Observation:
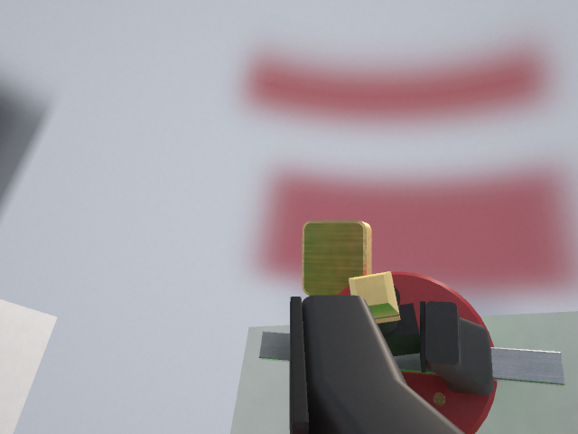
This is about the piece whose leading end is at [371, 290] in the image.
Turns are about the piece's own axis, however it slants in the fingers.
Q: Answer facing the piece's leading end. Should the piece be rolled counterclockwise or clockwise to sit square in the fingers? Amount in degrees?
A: 12° clockwise

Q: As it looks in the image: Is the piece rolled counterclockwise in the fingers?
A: Yes

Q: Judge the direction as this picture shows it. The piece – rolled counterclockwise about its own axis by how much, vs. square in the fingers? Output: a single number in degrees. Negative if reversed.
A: 12
